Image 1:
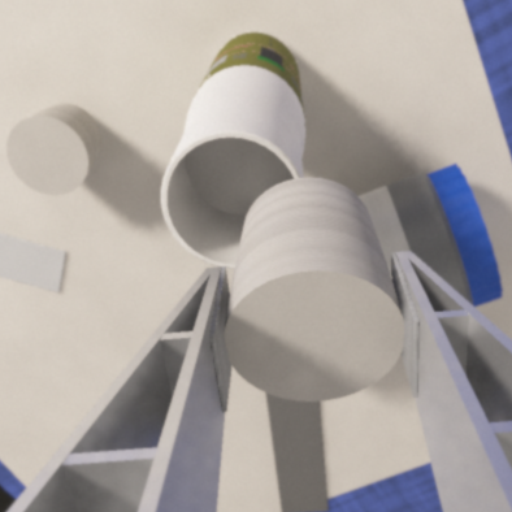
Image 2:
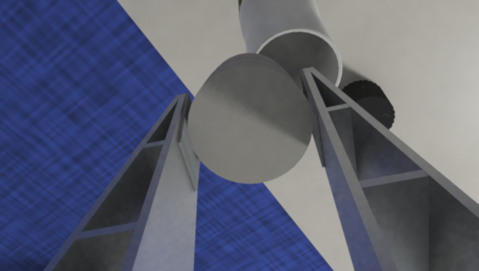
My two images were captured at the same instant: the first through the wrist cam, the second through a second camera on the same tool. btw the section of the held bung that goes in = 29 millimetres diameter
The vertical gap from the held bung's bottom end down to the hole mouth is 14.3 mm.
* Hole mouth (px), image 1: (233, 204)
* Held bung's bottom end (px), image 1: (307, 234)
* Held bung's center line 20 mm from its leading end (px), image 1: (311, 298)
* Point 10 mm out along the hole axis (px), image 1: (230, 220)
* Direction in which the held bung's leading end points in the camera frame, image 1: [-0.02, -0.69, 0.72]
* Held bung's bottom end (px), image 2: (249, 95)
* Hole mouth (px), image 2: (295, 73)
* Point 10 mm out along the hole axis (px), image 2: (299, 86)
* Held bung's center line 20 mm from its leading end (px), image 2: (249, 113)
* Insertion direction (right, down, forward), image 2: [-0.02, -0.52, 0.85]
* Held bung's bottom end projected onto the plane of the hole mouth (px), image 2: (247, 76)
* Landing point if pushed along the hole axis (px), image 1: (305, 209)

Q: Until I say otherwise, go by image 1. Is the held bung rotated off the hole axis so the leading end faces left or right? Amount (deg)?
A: 1.2° left

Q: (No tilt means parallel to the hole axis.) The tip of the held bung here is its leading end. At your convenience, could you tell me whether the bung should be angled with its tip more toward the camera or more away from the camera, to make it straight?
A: Away

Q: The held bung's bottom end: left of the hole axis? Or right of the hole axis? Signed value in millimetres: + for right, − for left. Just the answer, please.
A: 16.1

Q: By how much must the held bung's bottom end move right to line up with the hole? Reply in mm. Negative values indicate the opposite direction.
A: -16.1

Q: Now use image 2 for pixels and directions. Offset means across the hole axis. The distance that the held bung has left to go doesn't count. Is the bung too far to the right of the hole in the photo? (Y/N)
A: N
